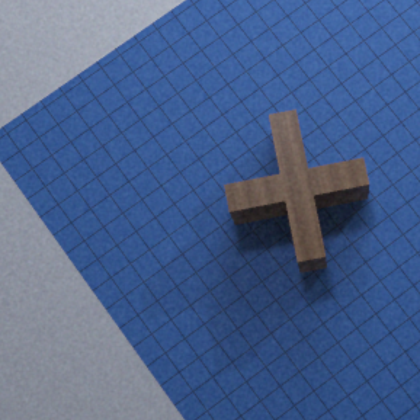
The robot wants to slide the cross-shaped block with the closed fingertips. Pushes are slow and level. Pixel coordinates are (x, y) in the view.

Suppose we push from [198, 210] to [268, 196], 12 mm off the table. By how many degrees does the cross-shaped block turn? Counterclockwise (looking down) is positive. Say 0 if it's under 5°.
0
